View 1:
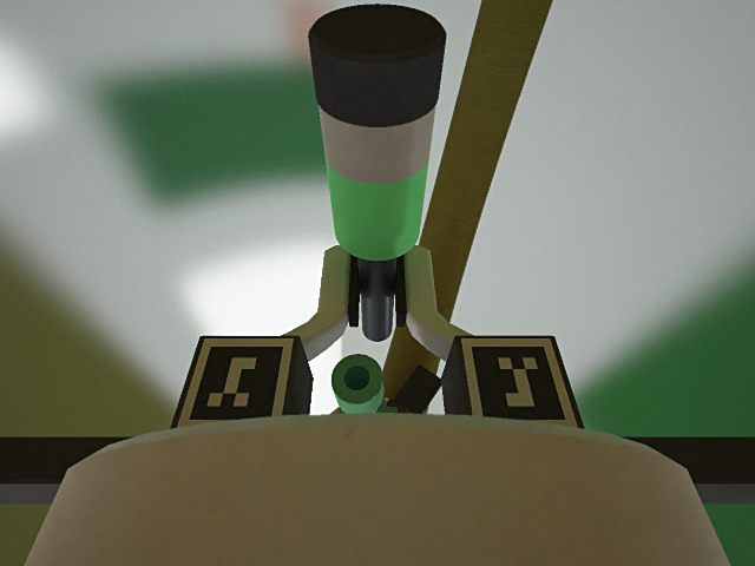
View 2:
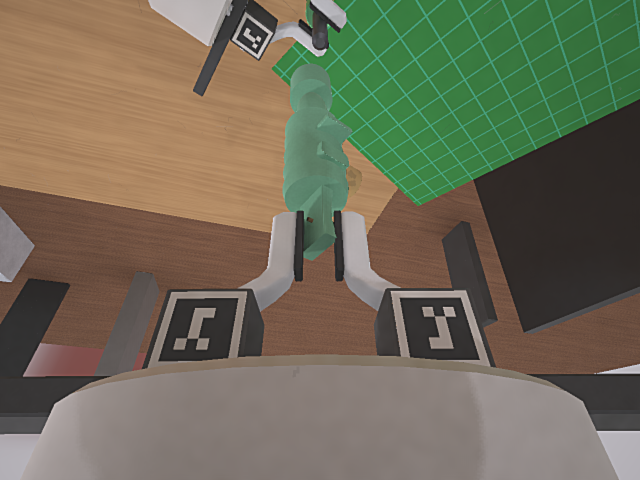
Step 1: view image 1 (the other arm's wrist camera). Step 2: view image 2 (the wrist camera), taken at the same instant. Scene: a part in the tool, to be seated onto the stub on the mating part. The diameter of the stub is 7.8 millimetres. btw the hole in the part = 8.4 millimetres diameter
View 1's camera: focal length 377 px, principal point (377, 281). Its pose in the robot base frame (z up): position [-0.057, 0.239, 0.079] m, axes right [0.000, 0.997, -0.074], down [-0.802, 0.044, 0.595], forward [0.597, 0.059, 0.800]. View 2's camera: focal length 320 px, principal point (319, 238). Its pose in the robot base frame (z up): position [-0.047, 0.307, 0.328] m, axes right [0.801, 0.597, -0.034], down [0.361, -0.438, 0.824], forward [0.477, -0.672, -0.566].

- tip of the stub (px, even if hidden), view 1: (377, 331)
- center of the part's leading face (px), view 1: (356, 377)
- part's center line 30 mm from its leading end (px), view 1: (362, 406)
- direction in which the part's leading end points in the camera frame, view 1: [-0.03, -0.58, -0.81]
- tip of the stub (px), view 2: (320, 43)
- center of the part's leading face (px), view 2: (310, 84)
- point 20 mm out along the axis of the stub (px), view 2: (320, 61)
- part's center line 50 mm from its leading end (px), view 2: (314, 156)
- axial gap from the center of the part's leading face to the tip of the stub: 30 mm
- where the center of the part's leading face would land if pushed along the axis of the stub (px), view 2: (311, 54)
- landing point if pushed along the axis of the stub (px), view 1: (352, 332)
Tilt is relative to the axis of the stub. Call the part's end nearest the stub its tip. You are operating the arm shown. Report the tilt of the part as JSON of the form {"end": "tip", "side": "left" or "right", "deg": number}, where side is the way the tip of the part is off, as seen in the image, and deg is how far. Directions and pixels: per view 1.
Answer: {"end": "tip", "side": "left", "deg": 2}
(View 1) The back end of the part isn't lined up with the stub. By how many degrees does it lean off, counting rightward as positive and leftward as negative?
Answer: +2°
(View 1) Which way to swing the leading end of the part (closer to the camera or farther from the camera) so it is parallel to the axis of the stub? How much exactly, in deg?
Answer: farther, 1°
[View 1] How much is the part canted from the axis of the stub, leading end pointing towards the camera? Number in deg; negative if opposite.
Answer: 1
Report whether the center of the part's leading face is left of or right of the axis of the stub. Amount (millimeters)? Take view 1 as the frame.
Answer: left, 7 mm
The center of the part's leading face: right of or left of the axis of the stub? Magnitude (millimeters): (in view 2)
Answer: left, 4 mm
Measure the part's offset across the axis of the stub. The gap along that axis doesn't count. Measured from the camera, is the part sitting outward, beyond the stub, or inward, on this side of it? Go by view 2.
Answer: Outward
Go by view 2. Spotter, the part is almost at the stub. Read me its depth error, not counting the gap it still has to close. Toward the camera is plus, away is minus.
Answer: -5 mm
